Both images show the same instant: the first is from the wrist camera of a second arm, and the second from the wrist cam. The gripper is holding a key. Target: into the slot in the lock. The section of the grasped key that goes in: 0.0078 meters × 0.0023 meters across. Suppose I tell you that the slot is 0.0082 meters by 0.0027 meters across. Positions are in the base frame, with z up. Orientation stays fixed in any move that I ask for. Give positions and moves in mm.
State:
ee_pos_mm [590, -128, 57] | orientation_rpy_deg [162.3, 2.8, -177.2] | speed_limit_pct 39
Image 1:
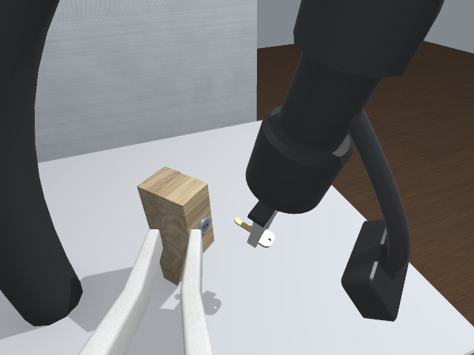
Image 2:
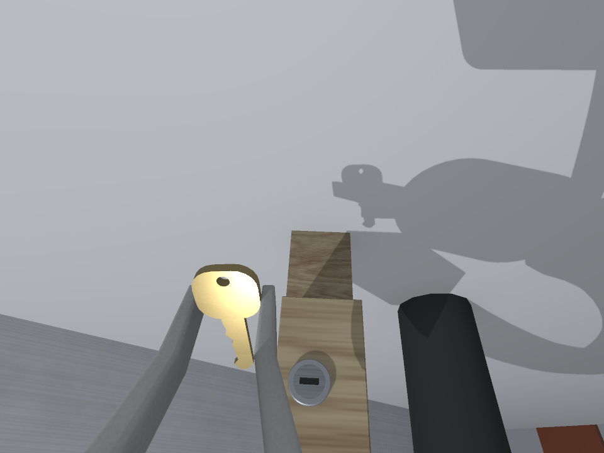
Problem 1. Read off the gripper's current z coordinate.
57 mm
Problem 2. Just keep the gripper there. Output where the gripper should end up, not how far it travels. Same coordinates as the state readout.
[590, -128, 57]
